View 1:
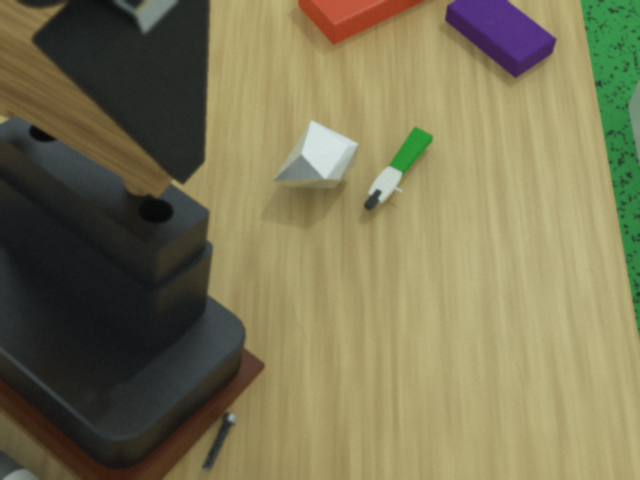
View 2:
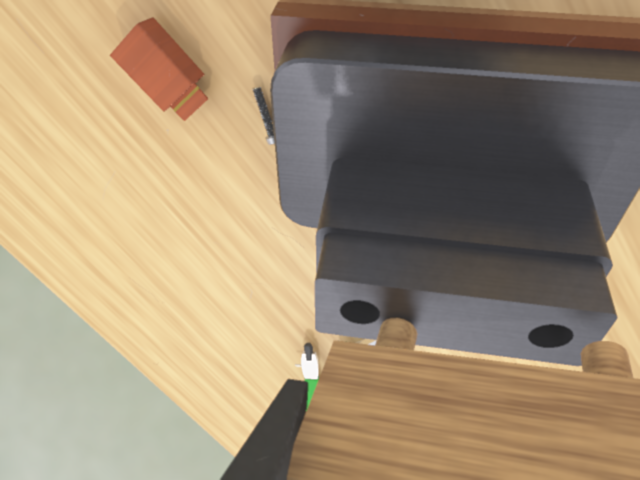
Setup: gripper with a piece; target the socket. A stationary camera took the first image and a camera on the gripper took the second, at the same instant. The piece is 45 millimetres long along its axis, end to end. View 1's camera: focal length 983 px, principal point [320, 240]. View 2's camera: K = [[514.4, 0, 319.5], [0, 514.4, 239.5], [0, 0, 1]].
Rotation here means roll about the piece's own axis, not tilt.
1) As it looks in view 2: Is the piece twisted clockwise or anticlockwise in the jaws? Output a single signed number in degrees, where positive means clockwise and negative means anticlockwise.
-10
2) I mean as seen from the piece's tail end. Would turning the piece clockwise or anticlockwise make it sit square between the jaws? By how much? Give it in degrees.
10° clockwise
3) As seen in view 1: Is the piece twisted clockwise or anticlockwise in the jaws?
anticlockwise
